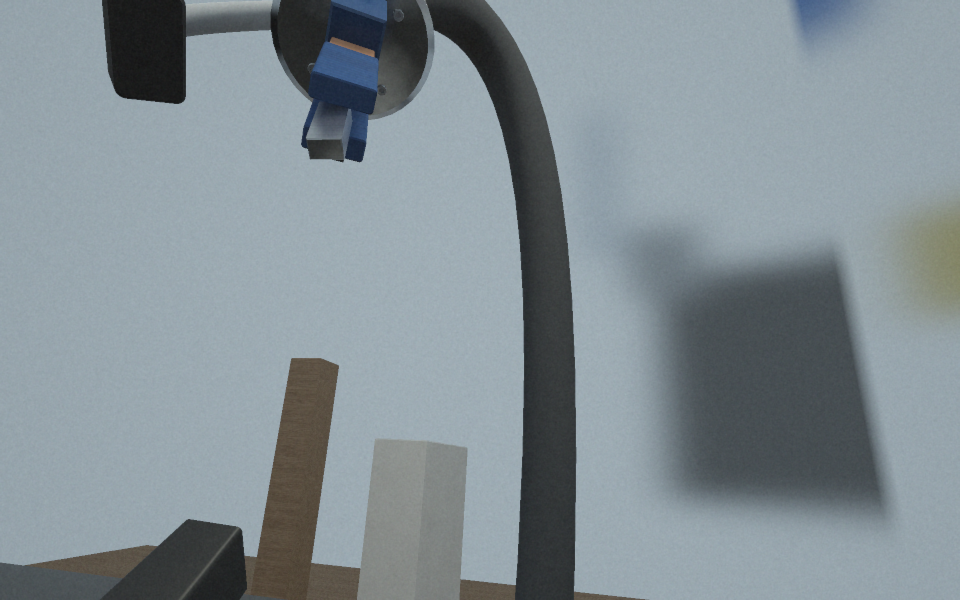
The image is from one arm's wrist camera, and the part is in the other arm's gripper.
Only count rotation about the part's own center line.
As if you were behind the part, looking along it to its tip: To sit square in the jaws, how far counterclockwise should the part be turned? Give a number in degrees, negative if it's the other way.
17
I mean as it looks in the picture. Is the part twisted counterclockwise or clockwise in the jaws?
counterclockwise
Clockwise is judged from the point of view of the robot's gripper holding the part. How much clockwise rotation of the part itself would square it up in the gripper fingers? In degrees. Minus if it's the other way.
-17
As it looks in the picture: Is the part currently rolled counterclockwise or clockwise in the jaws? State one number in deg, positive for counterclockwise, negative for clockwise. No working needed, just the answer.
17
